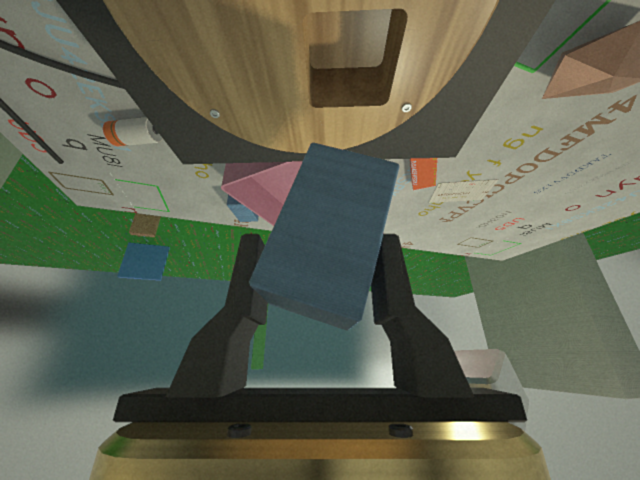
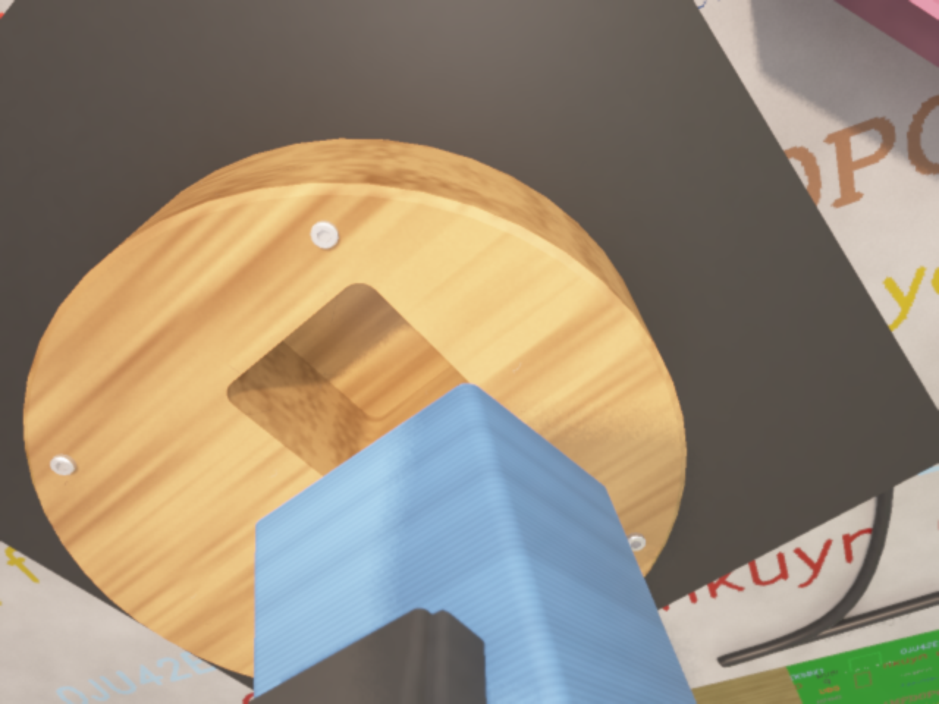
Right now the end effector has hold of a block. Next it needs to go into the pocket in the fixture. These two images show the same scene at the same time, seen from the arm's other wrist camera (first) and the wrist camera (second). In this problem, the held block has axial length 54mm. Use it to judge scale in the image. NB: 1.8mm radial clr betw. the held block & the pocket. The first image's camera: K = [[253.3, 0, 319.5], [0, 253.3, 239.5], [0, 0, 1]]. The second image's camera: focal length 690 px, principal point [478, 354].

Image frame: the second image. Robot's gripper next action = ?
Swing the block's rear end 13.4° left and 11.9° toward the camera, pivoting on its tip. Roll it 2.1° counterclockwise, as seen from its rear end. Shift the block 14 mm left and 14 mm away from the camera. Then guide it straight in.
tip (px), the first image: [350, 179]
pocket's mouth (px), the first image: [351, 66]
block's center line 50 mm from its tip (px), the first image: [310, 298]
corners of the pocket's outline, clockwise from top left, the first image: [301, 12], [410, 7], [387, 105], [309, 108]
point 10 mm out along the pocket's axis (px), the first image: [352, 83]
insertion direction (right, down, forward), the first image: [0.00, -0.91, 0.41]
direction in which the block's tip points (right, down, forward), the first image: [0.31, -0.87, 0.38]
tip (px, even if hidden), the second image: [441, 501]
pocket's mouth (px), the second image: [360, 402]
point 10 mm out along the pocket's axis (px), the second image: [352, 435]
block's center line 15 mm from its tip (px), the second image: [465, 615]
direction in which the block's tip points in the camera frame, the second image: [-0.22, -0.69, 0.69]
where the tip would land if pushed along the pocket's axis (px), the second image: [446, 344]
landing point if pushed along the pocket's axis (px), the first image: [345, 110]

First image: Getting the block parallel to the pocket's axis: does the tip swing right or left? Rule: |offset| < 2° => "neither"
left

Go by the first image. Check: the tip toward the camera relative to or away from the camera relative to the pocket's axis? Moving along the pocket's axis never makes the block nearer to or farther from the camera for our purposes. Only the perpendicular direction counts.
away

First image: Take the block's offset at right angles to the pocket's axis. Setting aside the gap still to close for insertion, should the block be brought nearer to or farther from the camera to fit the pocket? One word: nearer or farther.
nearer
